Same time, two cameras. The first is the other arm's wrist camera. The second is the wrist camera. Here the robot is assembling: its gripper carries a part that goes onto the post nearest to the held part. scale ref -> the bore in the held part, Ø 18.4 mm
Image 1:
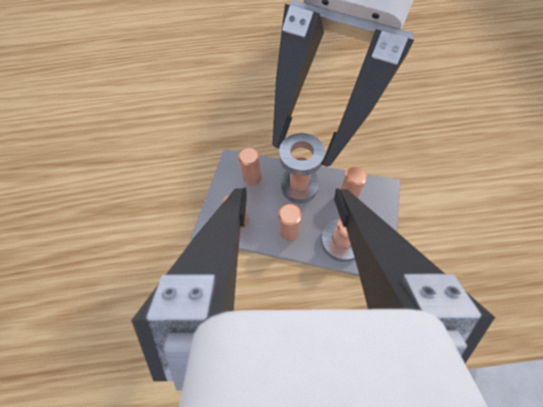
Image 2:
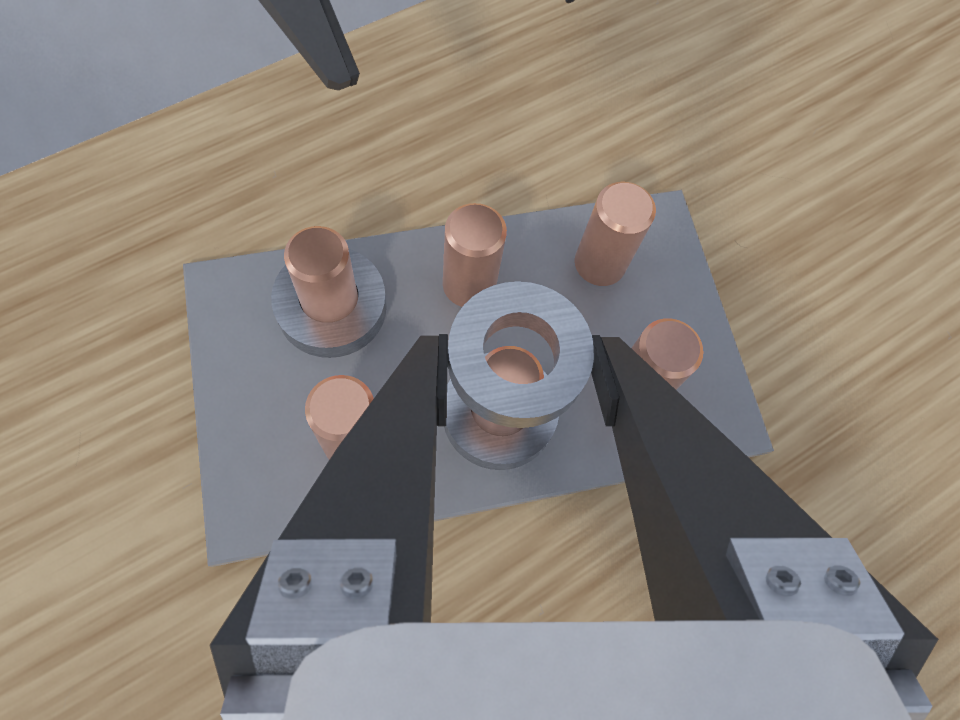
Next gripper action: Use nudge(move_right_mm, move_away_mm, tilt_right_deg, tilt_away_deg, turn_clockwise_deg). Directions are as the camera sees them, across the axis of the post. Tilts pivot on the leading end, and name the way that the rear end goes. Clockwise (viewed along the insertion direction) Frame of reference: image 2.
nudge(-0.3, -0.2, 0, 0, 0)
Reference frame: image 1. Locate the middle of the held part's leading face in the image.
[301, 157]
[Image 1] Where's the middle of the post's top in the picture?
[301, 164]
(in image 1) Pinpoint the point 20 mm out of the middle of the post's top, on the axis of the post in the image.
[302, 150]
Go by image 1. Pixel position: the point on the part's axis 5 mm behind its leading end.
[301, 153]
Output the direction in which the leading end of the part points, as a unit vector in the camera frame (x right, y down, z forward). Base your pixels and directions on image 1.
[0.03, 0.46, 0.89]
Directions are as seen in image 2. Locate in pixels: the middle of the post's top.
[511, 375]
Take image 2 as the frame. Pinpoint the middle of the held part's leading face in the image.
[517, 360]
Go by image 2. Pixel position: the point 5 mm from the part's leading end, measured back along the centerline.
[519, 353]
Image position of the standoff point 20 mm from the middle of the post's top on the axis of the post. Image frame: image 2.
[520, 347]
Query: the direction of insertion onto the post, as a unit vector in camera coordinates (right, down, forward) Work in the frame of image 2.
[-0.07, 0.35, 0.93]
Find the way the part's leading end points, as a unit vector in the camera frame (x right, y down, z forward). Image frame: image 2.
[-0.06, 0.35, 0.93]
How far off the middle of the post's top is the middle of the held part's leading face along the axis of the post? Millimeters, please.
10.7 mm
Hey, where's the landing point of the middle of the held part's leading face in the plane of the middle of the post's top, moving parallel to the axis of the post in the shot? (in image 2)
[512, 374]
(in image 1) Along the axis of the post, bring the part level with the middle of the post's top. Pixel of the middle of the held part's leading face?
[300, 164]
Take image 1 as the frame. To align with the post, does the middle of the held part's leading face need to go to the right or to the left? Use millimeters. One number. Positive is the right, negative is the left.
0.3
